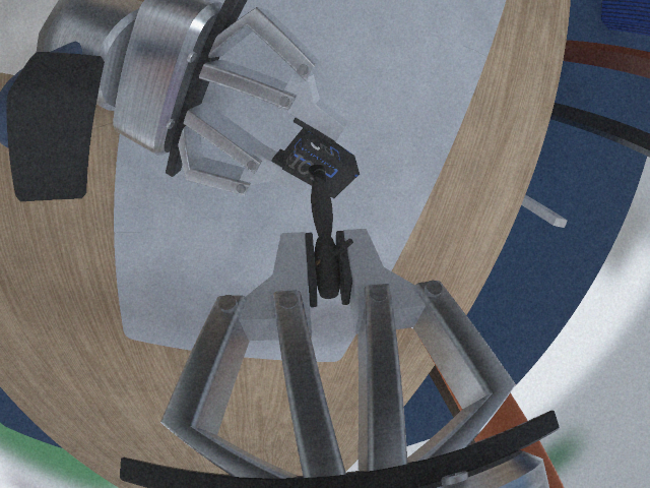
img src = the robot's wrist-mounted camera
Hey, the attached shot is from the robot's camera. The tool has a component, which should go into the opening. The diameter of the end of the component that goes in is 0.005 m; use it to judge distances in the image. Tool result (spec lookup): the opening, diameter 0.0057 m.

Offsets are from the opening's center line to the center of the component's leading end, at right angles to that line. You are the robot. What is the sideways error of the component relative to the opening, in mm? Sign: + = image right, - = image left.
+1.8 mm

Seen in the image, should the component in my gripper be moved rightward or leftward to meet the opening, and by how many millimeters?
Leftward, 1.8 mm

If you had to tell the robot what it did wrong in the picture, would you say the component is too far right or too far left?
I'd say it's too far right.
